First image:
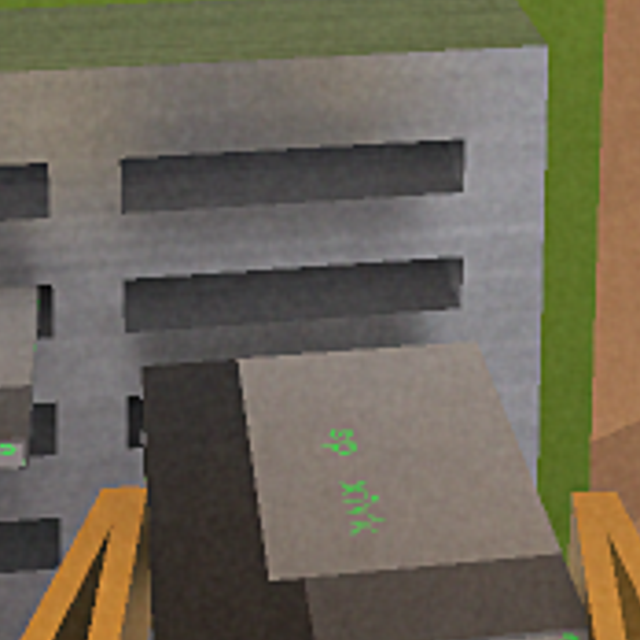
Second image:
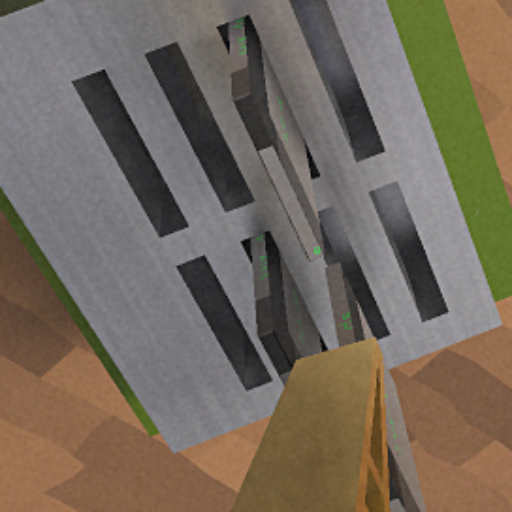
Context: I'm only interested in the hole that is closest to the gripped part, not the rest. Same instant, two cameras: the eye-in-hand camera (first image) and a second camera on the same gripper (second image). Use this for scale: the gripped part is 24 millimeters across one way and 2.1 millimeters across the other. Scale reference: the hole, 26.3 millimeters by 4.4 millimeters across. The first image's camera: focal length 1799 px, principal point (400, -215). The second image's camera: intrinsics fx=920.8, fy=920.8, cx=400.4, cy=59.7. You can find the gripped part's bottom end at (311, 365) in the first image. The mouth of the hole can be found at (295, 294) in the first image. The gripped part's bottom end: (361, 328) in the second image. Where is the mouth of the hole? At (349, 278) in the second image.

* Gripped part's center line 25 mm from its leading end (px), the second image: (393, 476)
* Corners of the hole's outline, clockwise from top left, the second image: (304, 216), (333, 205), (390, 335), (364, 345)
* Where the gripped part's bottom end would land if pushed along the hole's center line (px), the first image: (295, 292)
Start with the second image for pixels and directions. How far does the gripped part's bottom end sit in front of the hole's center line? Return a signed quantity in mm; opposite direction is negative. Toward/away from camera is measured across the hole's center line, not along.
+0.1
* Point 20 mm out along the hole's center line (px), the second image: (370, 375)
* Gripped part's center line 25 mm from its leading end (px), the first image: (359, 586)
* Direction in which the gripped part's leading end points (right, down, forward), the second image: [-0.18, -0.41, 0.89]
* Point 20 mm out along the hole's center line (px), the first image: (327, 435)
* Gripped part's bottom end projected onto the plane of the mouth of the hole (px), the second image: (350, 277)
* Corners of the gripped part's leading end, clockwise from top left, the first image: (141, 364), (476, 339), (475, 366), (142, 392)
